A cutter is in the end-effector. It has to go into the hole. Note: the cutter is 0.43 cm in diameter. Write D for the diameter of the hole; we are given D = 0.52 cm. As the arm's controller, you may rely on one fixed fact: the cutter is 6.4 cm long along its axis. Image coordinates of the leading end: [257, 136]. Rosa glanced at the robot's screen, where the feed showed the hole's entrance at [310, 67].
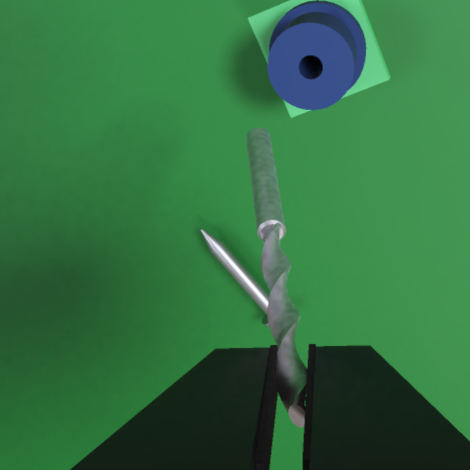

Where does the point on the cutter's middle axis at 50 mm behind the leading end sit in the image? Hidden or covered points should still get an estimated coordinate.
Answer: [286, 333]

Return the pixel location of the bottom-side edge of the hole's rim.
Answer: [310, 79]

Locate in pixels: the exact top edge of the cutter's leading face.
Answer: [257, 128]

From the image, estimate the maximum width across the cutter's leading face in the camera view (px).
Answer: 19 px

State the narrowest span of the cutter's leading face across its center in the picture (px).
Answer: 17 px

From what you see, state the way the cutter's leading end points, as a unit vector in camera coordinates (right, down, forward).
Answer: [-0.15, -0.60, 0.79]

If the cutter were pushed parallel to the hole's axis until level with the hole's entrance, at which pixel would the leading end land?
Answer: [283, 89]

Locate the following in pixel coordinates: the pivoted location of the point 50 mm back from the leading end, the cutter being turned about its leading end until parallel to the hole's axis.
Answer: [194, 253]

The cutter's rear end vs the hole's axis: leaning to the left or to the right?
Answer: right

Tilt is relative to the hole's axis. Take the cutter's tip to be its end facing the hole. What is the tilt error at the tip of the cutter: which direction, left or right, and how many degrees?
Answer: Left, 12.0°

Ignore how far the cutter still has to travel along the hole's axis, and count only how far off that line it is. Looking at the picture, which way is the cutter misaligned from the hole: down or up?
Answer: Down

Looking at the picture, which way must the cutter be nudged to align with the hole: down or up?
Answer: Up

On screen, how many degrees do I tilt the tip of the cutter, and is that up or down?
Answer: 13.9°, down
